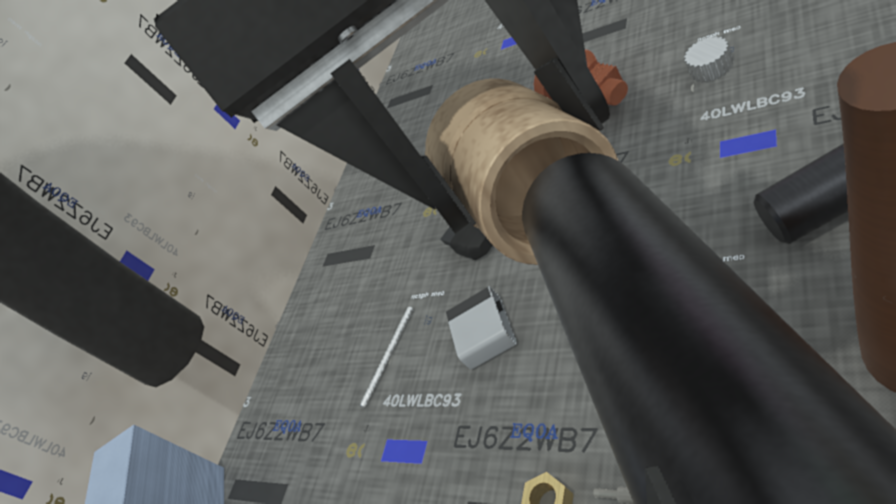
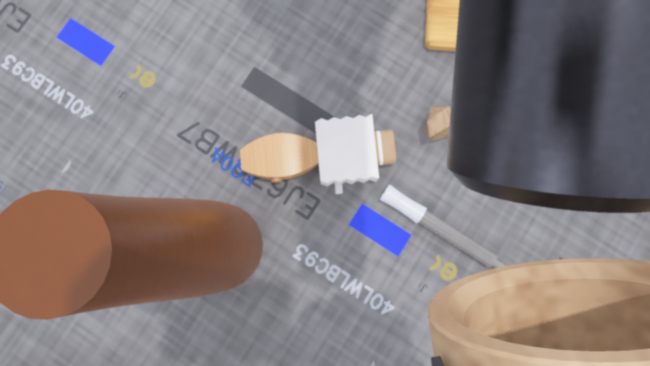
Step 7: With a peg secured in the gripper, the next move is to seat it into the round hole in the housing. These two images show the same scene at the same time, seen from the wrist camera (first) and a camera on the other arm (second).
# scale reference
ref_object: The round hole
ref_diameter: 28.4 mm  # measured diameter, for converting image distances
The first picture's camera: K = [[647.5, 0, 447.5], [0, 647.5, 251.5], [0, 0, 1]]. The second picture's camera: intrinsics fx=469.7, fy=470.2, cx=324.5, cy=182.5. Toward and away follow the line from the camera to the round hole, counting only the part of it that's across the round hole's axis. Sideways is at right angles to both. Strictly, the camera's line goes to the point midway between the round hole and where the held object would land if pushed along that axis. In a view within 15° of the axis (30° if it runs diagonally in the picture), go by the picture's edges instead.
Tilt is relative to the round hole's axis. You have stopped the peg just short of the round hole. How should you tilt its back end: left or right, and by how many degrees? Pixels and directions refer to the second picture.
Left, 13°

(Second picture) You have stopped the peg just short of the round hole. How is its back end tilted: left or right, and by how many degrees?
Right, 13°

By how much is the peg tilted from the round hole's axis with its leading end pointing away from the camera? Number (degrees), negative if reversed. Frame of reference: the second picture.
3

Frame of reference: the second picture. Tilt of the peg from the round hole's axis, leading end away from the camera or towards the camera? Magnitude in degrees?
Away, 3 degrees

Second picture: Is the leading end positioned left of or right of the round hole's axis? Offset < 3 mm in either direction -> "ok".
ok

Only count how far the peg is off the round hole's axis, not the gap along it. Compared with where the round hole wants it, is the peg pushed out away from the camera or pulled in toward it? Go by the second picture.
Pulled in

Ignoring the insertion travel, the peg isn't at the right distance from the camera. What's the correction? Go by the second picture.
Move it farther from the camera.
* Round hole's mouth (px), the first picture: x=552, y=195
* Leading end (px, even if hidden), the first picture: x=580, y=208
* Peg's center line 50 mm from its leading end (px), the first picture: x=654, y=321
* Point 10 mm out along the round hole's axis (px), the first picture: x=570, y=210
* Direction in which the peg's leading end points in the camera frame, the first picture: [-0.04, -0.41, 0.91]
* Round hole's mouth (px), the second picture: x=575, y=296
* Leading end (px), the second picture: x=556, y=188
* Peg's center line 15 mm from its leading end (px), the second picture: x=572, y=64
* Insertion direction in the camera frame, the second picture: [0.16, 0.99, 0.05]
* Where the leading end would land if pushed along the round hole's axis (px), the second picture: x=571, y=301
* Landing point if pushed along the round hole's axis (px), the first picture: x=553, y=188
